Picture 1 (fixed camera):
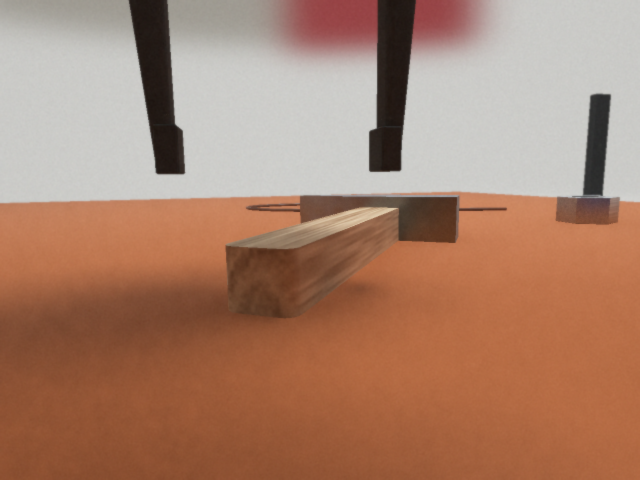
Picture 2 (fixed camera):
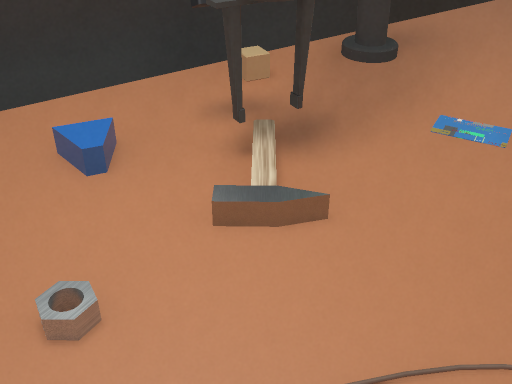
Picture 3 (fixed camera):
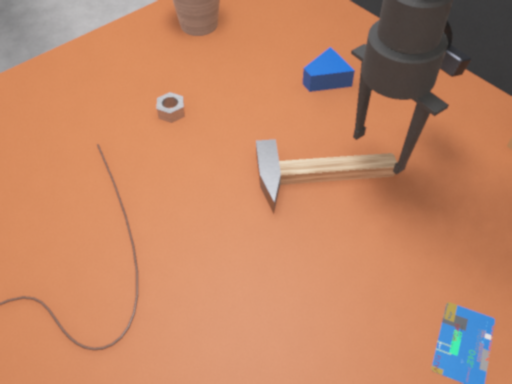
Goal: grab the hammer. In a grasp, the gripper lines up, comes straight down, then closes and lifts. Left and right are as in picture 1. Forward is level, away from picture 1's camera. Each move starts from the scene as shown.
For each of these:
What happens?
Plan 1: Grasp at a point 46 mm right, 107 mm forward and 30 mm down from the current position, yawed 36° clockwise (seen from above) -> It's held firmly, and lifts cleanly.
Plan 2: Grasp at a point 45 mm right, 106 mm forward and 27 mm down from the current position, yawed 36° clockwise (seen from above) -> It's held firmly, and lifts cleanly.
